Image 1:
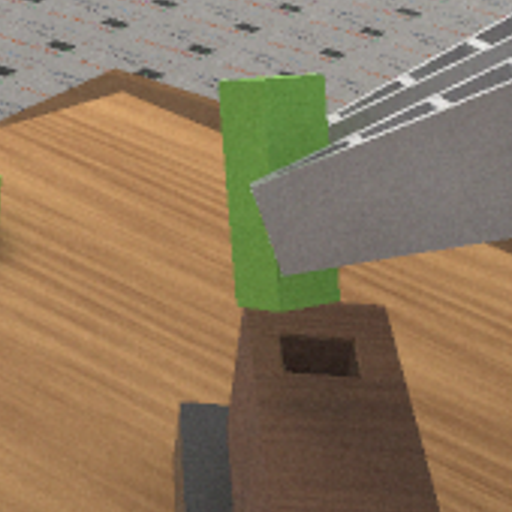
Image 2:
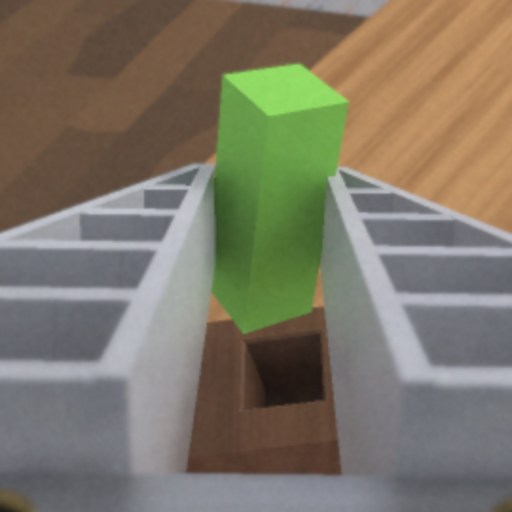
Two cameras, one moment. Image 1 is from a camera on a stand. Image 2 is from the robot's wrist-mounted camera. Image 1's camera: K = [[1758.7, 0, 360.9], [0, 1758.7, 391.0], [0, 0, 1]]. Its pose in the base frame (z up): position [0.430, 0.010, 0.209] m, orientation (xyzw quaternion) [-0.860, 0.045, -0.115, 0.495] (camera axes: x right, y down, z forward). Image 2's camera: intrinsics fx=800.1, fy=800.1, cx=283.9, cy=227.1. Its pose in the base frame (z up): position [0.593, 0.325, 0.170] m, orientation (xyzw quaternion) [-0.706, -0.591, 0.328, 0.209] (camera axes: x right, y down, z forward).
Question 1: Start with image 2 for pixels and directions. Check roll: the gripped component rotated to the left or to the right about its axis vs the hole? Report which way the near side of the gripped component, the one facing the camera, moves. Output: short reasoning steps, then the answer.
Across its tip, its midline runs from [224, 309] to [291, 288]
Matched to the hole, that would run from [219, 295] to [296, 302]
So it's rolled about 32° to the right
Answer: right
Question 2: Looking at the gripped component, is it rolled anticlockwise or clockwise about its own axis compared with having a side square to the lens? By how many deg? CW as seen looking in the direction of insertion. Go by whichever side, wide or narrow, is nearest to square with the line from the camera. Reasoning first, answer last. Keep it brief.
Across its tip, its midline runs from [224, 309] to [291, 288]
Square to the camera, that would run from [220, 293] to [296, 303]
So it's rolled about 34° anticlockwise
Answer: 34 deg anticlockwise
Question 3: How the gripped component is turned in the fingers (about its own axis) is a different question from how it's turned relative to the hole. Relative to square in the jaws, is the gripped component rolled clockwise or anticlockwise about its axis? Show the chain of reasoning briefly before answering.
Across its tip, its midline runs from [224, 309] to [291, 288]
Square in the fingers, that would run from [219, 295] to [296, 302]
So it's rolled about 31° anticlockwise
Answer: anticlockwise
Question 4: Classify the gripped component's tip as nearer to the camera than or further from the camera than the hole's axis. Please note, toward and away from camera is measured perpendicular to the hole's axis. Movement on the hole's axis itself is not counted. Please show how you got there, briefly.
Image 2: tip at [258, 298], hole at [282, 369]
Image 1: tip at [288, 303], hole at [320, 355]
Let g be the gap along the axis, d the offset away from image 2's camera, and s the offset to the right in image 2
s ≈ 0.6 mm
In image 2 it looks 13.5 mm out along the axis: 0.59 g + 0.81 d = 13.5
In image 1 it looks 8.7 mm out along the axis: 0.88 g - 0.21 d + 0.42 s = 8.7
Solving: g = 11.6 mm, d = 8.2 mm
Answer: further
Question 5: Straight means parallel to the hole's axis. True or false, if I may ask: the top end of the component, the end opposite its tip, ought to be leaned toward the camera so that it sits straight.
True
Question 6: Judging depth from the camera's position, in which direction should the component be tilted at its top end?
Toward the camera's position
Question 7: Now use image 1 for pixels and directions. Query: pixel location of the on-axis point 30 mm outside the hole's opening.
[343, 215]
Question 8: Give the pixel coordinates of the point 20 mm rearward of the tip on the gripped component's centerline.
[280, 199]
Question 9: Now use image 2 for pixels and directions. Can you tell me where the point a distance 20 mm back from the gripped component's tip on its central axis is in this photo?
[269, 209]
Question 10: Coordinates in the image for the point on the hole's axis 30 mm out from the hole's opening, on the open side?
[241, 265]
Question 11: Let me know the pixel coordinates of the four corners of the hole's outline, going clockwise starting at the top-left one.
[244, 342], [319, 331], [322, 398], [242, 408]
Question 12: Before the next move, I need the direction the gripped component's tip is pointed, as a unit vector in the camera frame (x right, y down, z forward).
[-0.11, 0.81, 0.57]
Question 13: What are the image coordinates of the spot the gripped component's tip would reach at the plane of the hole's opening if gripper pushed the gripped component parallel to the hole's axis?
[272, 335]
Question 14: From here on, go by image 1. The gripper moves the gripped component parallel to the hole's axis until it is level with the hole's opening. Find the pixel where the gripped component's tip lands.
[280, 356]
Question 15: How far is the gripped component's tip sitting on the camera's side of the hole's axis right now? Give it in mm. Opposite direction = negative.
+3.1
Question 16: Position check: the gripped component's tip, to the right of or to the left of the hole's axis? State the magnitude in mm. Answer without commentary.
7.7 mm left
